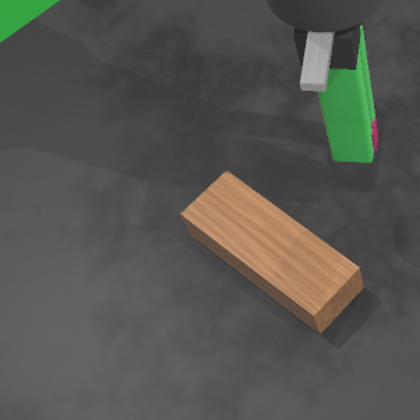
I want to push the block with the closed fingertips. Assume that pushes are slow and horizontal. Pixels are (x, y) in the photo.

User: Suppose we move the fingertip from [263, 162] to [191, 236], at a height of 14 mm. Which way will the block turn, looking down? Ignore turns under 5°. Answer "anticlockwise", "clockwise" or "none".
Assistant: anticlockwise
